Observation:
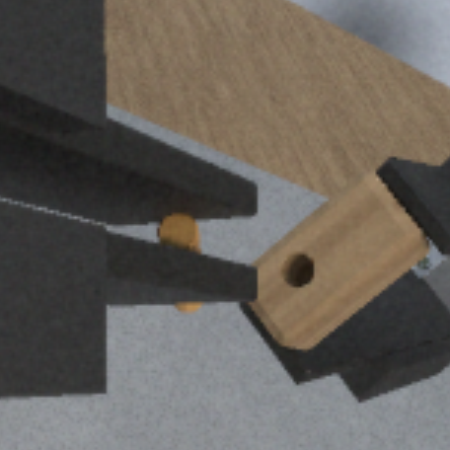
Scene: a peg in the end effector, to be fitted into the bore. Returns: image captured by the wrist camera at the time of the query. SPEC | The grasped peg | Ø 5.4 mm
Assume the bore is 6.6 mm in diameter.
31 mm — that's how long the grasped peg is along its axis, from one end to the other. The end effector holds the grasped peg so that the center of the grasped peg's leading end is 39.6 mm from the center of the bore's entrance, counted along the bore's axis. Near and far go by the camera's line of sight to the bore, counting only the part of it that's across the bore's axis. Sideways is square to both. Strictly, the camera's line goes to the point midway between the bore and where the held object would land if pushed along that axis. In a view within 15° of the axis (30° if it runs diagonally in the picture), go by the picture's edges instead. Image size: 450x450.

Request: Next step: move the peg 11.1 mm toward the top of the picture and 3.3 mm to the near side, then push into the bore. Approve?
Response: Not yet. Tilt the peg's back end 16° toward the bottom of the picture and 15° to the far side, pivoting on its leading end. Then make that move, and slide it straight in.
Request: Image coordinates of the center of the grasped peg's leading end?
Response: (187, 297)
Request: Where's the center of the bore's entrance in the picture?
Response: (297, 270)
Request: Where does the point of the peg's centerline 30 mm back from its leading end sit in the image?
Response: (178, 234)
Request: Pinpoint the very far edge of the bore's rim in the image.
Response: (282, 264)
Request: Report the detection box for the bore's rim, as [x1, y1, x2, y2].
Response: [281, 253, 313, 287]
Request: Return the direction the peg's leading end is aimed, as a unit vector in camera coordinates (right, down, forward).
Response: [-0.02, 0.22, 0.97]
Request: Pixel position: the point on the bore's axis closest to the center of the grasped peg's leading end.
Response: (229, 237)
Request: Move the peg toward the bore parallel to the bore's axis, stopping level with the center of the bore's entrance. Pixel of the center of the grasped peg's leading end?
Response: (262, 318)
